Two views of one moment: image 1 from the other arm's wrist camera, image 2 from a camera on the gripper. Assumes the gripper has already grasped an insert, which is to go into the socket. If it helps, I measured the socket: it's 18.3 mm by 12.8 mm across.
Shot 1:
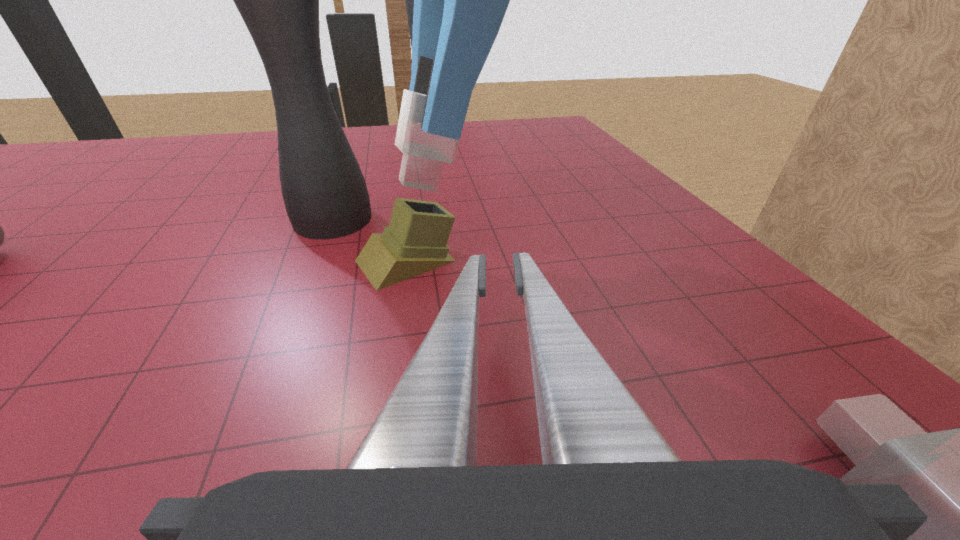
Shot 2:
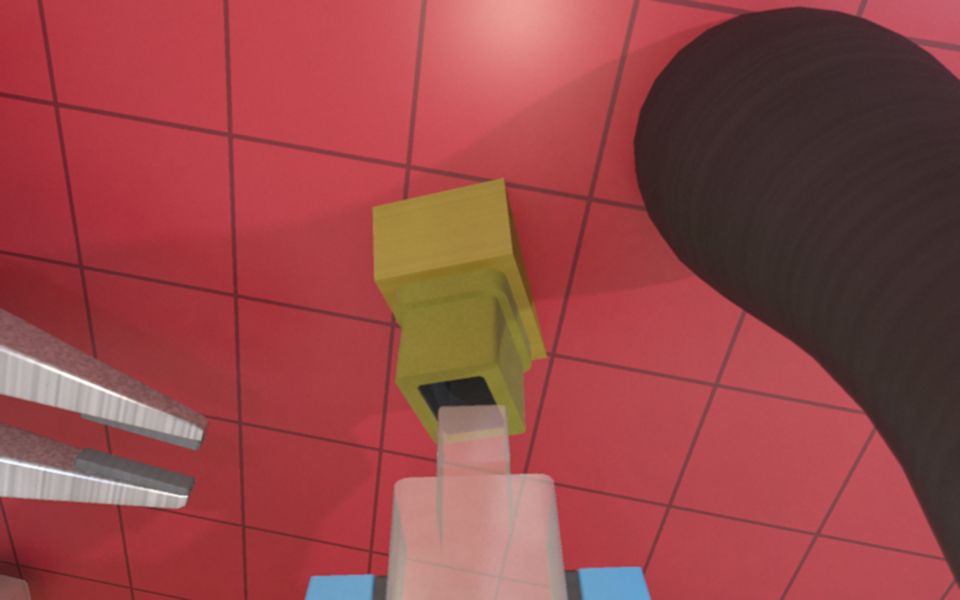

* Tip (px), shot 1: [417, 185]
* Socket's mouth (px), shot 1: [425, 207]
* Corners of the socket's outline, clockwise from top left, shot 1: [404, 201], [434, 204], [446, 214], [415, 211]
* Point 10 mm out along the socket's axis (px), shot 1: [430, 189]
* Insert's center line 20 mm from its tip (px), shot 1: [425, 145]
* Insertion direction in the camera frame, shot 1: [-0.32, 0.86, 0.40]
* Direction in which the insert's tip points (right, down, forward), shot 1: [-0.25, 0.89, 0.39]
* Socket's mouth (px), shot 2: [463, 407]
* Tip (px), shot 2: [473, 432]
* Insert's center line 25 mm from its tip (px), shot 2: [476, 569]
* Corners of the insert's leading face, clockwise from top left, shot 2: [440, 406], [504, 404], [503, 456], [445, 458]
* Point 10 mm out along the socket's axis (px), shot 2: [461, 451]
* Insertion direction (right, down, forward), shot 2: [0.01, -0.73, 0.68]
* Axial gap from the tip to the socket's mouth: 9.6 mm
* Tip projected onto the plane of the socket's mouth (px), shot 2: [474, 389]
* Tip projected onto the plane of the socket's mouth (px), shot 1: [412, 203]

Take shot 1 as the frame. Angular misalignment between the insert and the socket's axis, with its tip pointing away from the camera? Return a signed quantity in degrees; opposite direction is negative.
-1

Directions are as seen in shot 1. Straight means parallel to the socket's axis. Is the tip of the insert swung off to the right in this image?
Yes.

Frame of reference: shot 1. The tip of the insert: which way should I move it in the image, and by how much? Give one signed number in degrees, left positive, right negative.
4°

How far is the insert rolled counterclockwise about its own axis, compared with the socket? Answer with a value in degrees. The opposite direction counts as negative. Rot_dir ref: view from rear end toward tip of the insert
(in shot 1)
-15

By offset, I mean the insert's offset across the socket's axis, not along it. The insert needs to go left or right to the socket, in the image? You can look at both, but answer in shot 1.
Right
